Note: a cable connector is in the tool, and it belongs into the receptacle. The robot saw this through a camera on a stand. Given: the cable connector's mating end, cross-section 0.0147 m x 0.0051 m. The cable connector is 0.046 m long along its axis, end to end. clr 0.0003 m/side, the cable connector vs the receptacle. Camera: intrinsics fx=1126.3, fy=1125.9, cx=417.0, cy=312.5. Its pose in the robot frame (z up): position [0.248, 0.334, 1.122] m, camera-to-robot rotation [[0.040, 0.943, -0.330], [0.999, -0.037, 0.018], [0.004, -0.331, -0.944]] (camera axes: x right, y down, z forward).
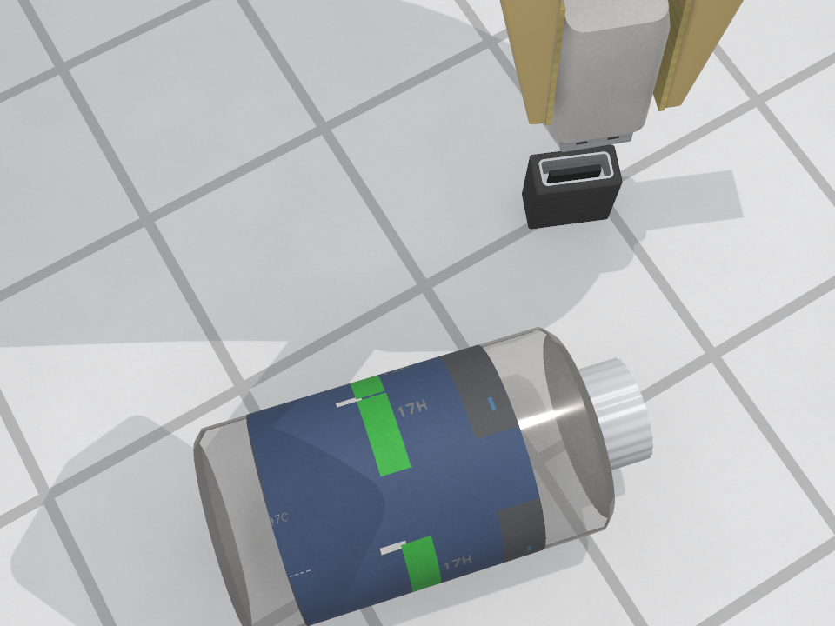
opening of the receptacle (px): (576, 168)
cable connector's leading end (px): (593, 136)
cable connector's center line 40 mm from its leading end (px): (613, 27)
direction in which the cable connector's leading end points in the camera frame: [0.06, 0.32, 0.94]
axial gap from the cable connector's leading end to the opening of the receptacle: 22.4 mm
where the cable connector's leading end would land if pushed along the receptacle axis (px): (578, 184)
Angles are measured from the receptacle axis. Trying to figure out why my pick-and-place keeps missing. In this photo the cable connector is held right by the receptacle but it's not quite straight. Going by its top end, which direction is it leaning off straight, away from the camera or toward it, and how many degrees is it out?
Toward the camera, 2°
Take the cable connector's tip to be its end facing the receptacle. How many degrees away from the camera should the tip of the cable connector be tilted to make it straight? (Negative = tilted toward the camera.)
-2°
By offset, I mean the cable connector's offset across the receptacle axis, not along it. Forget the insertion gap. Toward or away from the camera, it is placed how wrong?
Too much toward the camera
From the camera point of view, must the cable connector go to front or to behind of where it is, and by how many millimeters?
To behind, 3.5 mm
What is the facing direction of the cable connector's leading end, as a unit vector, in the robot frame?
[-0.01, 0.07, -1.00]
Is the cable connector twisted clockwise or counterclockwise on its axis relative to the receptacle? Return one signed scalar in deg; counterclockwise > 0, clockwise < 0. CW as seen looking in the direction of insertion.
0
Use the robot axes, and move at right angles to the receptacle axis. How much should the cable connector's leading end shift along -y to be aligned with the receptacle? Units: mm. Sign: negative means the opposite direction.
+0.2
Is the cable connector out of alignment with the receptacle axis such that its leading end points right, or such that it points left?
right
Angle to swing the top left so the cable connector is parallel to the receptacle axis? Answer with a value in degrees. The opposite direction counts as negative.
-4
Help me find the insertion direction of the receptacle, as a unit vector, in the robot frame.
[0.00, 0.00, -1.00]
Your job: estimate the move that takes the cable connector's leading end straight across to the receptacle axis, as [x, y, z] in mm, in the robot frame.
[-3.9, -0.2, 0.0]
